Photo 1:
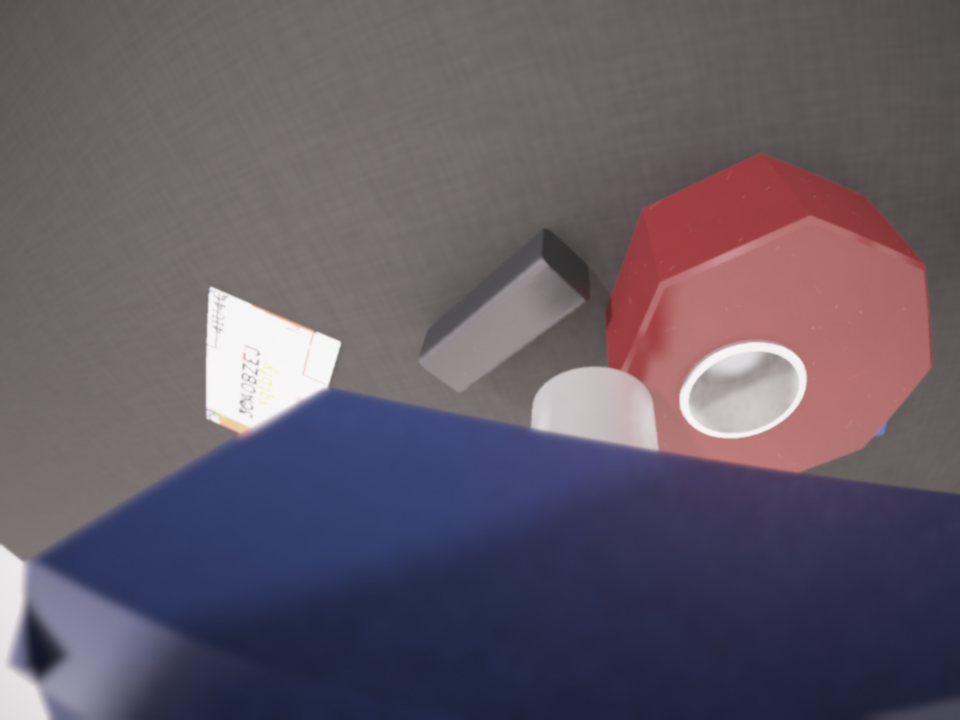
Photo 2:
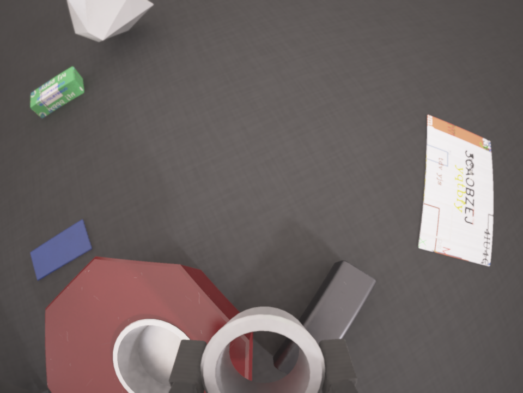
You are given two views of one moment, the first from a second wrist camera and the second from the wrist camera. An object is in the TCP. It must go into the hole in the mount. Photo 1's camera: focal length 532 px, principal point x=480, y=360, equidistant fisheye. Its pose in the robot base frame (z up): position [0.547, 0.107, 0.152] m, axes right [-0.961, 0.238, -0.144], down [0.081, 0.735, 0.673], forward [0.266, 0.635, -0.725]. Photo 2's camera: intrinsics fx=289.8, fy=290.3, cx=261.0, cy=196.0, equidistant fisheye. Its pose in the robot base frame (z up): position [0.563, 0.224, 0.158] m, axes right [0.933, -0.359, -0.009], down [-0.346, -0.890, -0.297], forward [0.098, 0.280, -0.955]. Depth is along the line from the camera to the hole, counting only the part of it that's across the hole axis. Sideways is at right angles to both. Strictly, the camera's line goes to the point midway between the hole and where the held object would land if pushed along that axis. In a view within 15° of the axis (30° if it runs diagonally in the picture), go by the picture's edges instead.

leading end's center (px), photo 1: x=592, y=411
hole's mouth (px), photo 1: x=744, y=395
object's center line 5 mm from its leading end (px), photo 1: x=593, y=426
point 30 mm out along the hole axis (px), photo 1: x=768, y=492
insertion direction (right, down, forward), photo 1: [0.14, -0.67, 0.73]
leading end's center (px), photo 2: x=264, y=351
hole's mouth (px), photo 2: x=154, y=365
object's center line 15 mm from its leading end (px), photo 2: x=263, y=363
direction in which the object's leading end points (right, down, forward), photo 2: [0.02, 0.30, 0.95]
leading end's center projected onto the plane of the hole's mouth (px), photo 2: x=264, y=347
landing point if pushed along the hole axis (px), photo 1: x=592, y=393
